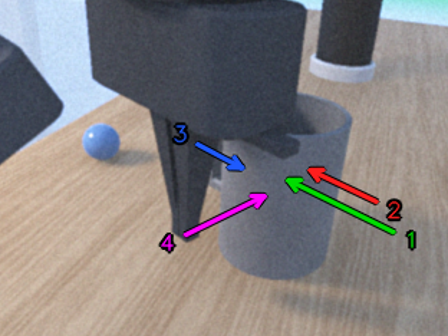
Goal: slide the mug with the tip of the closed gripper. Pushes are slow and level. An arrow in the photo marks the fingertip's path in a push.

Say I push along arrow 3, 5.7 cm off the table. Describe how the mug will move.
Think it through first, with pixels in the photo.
The push goes from (197, 144) to (241, 167).
In the photo, it goes mostly right.
The center of mass is at (271, 186). Projected to the push's height, it's at (273, 163).
The push's line passes below the center of mass.
Pushing right, below the center of mass, turns it counterclockwise.
Answer: It slides, and turns counterclockwise by about 25° (seen from above).
